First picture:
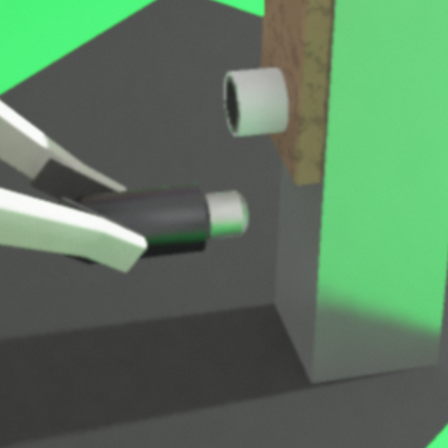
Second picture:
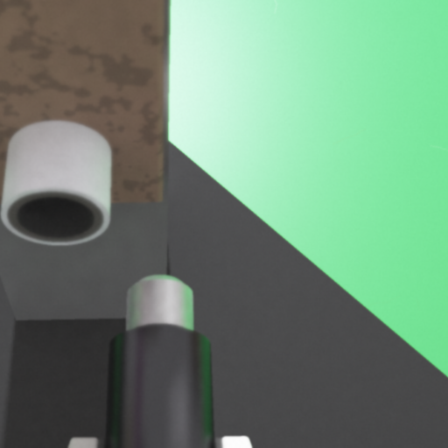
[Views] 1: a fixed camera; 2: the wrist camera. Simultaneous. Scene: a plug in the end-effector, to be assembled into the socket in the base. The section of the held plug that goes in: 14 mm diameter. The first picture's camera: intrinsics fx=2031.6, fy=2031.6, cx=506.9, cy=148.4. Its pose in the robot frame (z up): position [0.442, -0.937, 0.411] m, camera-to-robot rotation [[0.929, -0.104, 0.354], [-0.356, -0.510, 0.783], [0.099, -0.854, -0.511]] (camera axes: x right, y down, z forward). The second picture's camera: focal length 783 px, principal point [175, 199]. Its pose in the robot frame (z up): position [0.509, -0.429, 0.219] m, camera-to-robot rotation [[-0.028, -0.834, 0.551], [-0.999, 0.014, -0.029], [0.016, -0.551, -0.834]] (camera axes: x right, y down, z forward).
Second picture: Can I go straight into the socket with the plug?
Not yet. Shift the plug 21 mm left and 26 mm toward the camera. Then guide it straight in.
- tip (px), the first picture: [244, 212]
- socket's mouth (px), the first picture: [232, 104]
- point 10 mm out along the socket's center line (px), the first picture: [200, 107]
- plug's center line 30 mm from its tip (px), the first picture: [146, 223]
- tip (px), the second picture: [159, 285]
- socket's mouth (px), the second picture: [55, 218]
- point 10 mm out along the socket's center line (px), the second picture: [52, 265]
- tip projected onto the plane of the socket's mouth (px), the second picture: [159, 284]
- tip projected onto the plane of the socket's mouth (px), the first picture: [245, 212]
